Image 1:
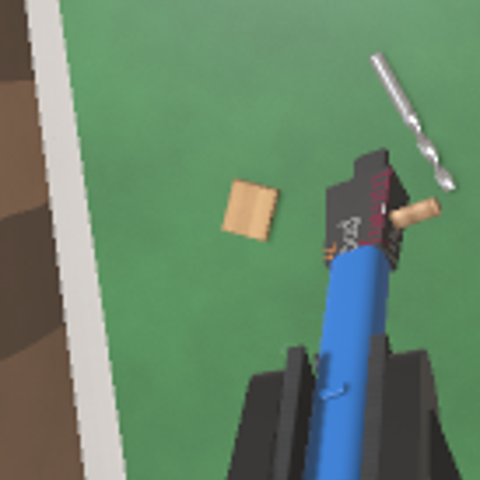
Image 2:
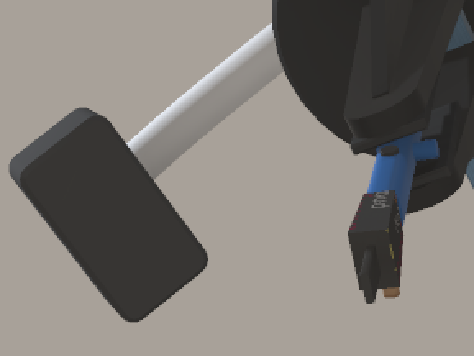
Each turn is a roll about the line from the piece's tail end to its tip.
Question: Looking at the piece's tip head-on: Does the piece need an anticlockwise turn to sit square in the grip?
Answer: Yes
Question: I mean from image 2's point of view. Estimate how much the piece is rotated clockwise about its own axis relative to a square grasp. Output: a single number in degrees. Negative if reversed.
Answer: 14
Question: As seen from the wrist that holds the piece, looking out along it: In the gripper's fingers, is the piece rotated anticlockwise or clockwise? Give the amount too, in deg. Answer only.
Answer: Anticlockwise, 14°
